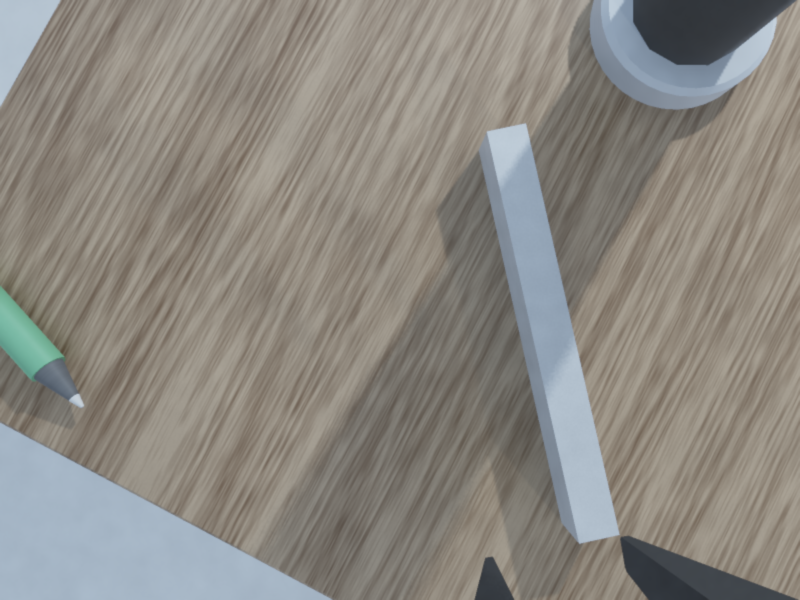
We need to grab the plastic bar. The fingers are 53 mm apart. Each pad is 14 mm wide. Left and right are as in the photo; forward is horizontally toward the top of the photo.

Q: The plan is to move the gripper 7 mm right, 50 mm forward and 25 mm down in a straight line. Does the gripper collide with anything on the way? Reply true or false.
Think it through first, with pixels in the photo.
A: Path of the gripper's tip: [558, 562] to [556, 430]
Height above the table: 60 mm to 35 mm
Nothing is in the way.
Answer: false
